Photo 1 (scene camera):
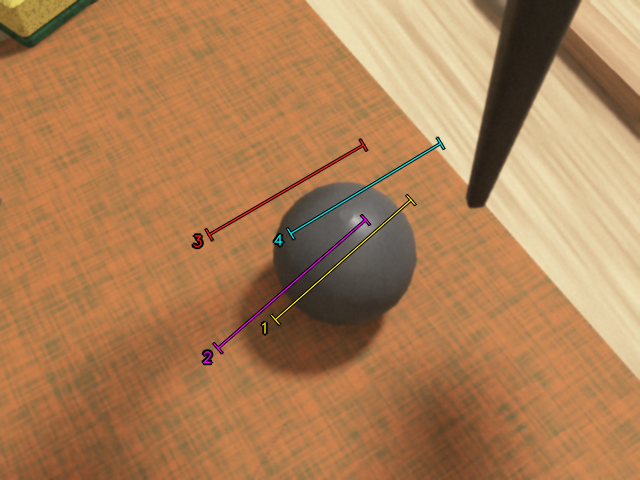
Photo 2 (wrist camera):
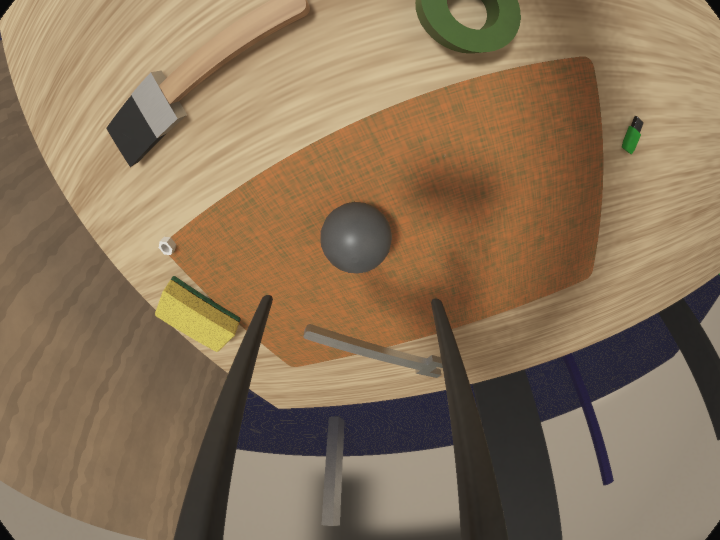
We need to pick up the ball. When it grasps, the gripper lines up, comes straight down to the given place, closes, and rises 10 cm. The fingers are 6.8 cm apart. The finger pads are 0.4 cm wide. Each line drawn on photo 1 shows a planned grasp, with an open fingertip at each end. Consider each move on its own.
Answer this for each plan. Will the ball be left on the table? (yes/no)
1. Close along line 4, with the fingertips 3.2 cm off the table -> yes
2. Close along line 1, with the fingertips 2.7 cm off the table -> no
